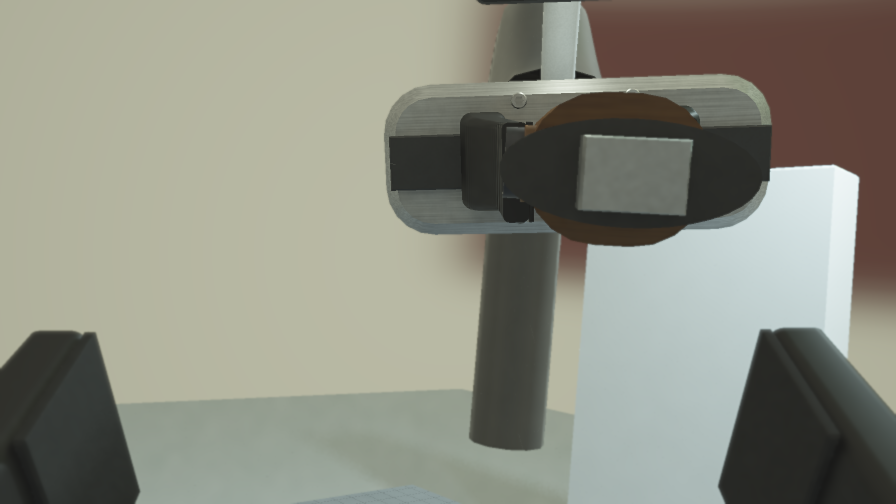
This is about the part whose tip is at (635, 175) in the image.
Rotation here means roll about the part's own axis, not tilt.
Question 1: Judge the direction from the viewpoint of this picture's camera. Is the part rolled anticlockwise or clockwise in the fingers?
clockwise

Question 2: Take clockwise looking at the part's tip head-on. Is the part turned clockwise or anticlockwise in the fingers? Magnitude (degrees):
clockwise, 4 deg

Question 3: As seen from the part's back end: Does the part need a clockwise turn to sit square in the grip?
yes
